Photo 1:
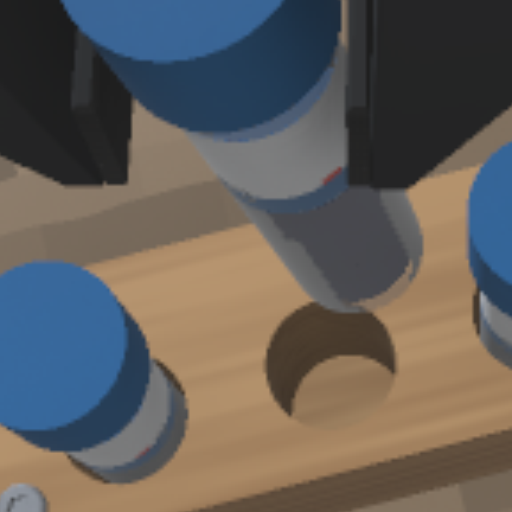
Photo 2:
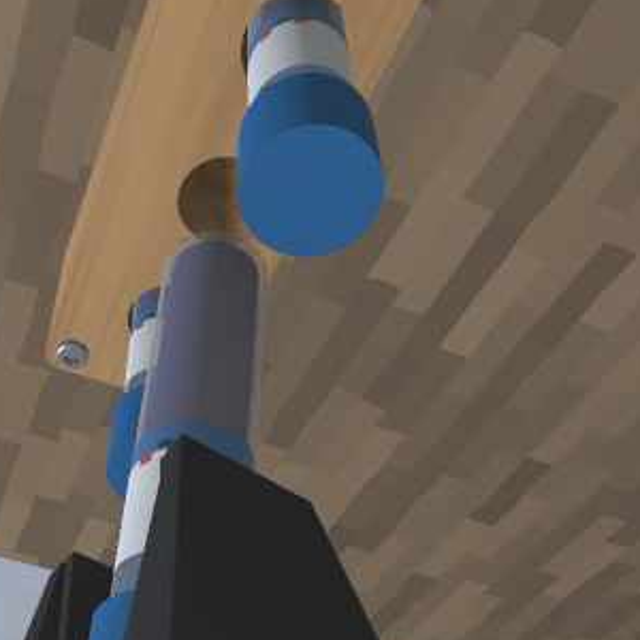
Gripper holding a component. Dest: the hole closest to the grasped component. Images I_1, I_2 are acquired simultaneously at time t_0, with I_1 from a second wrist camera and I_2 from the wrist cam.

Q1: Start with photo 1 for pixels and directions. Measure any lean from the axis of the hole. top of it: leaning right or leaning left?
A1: left

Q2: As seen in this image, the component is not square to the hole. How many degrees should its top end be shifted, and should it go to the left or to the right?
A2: 5.6 degrees, to the right

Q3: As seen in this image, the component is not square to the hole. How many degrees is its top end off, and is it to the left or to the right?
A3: 5.6 degrees, to the left

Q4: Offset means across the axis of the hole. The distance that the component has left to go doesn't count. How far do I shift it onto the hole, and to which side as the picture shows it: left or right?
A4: 5.9 mm to the left

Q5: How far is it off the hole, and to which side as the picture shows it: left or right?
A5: 5.9 mm to the right

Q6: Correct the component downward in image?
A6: Yes

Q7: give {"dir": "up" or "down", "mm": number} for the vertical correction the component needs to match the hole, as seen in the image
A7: {"dir": "down", "mm": 6.0}
